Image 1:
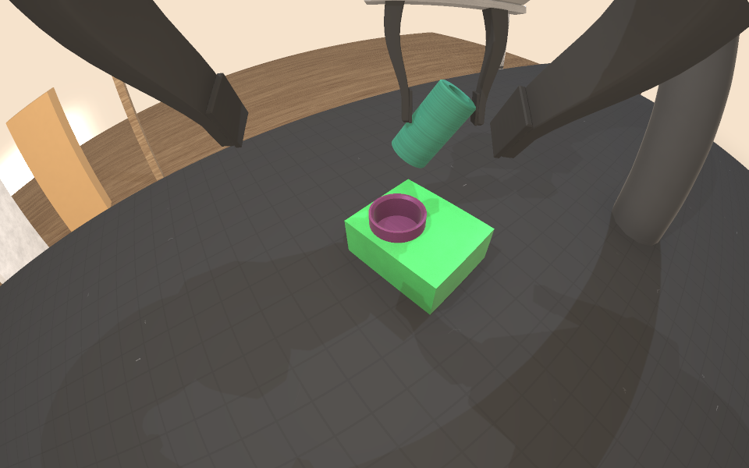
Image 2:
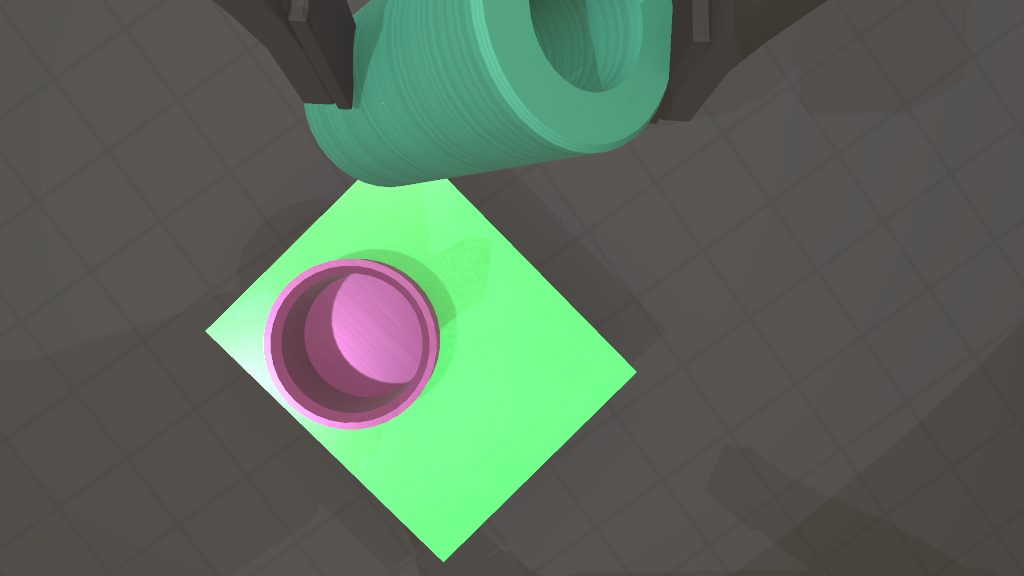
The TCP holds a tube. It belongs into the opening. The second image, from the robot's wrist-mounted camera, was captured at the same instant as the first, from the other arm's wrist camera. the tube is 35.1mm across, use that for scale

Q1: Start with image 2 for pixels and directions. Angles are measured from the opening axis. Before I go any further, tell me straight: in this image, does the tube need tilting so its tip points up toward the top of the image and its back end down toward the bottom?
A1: No
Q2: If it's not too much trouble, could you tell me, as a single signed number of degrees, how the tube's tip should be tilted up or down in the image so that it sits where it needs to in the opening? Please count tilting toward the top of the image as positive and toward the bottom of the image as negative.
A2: -2°
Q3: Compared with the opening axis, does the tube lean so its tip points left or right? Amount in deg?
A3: Left, 33 degrees
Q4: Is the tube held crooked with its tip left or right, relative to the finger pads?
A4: Left
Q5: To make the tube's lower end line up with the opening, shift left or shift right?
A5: Left
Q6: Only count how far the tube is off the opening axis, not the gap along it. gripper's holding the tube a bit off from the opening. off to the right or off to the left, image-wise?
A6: to the right
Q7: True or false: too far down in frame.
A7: False
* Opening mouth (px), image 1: [397, 211]
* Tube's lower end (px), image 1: [409, 152]
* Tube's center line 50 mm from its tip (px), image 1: [445, 108]
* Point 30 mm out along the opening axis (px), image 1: [398, 179]
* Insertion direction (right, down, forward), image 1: [0.03, 0.69, 0.72]
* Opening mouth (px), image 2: [350, 344]
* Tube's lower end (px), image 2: [384, 106]
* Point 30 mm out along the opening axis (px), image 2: [314, 364]
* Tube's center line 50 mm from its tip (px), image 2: [516, 47]
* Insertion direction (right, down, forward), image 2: [-0.03, -0.04, 1.00]
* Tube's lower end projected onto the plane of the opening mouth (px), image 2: [397, 124]
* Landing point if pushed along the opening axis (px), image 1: [408, 169]
